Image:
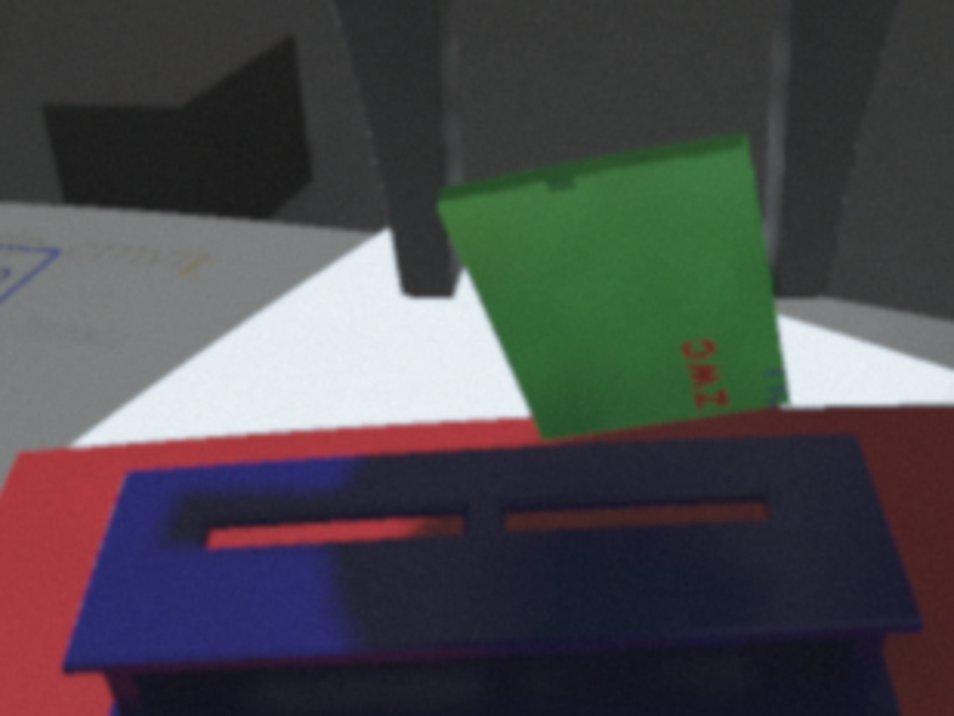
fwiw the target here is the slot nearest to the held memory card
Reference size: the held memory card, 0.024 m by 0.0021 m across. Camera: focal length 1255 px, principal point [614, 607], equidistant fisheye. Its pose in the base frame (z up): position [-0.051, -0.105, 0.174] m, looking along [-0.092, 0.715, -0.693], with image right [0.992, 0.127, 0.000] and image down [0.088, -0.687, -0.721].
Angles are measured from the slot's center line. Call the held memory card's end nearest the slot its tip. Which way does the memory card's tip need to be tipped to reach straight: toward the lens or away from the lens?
Toward the lens, by 18°.
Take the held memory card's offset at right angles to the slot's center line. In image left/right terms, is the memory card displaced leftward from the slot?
No
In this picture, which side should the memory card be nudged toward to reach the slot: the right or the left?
It should be nudged toward the left.
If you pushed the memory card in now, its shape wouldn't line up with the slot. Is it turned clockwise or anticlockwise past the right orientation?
It's turned clockwise past it.
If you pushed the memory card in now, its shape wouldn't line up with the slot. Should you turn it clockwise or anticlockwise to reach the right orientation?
Turn it anticlockwise.
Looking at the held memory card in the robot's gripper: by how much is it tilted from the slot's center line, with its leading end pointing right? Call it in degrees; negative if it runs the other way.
11
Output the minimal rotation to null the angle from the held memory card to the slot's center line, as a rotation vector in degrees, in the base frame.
[-19, 10, 0]
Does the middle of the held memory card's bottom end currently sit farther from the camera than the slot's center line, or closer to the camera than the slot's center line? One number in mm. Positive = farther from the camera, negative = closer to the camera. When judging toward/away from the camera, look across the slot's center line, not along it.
3
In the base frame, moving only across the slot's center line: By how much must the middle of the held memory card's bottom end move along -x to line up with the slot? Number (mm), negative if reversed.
2
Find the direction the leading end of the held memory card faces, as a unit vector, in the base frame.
[0.17, 0.32, -0.93]
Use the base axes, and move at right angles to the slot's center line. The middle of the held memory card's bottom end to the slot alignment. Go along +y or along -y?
-y
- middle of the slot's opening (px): [637, 507]
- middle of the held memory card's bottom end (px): [664, 414]
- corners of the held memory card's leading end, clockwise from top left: [542, 424], [789, 387], [791, 404], [542, 442]
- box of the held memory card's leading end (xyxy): [542, 387, 791, 442]
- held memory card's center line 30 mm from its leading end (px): [594, 184]
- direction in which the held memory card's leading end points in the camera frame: [0.21, 0.47, 0.86]
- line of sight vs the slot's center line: 51°
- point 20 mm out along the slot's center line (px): [640, 332]
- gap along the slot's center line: 9 mm
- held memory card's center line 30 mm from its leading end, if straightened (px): [673, 118]
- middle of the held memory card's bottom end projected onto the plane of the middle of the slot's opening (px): [662, 489]
